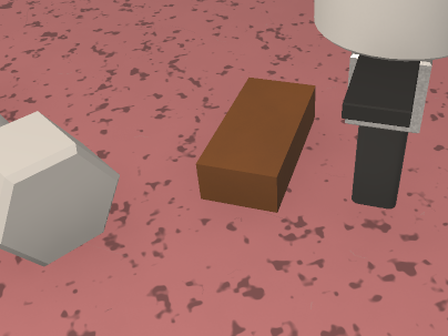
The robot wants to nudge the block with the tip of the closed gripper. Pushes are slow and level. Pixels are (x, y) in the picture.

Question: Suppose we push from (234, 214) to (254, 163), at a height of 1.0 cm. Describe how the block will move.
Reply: It slides along with almost no turn.
